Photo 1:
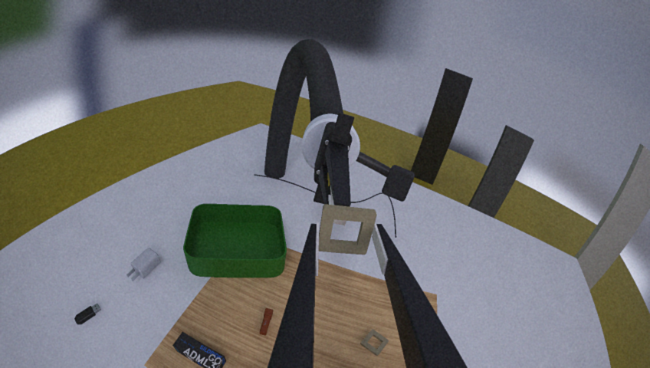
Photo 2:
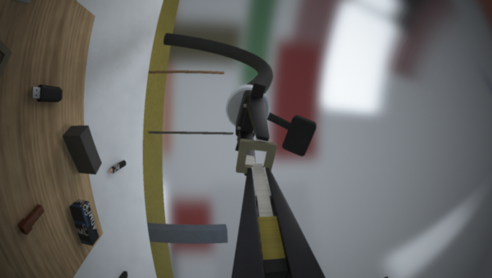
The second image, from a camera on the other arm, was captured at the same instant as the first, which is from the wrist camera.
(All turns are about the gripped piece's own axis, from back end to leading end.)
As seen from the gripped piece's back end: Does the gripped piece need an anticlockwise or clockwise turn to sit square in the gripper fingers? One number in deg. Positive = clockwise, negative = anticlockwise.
-6.4

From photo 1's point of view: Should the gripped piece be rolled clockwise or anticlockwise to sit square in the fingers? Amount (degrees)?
6.4° anticlockwise

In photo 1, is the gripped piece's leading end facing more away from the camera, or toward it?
Away
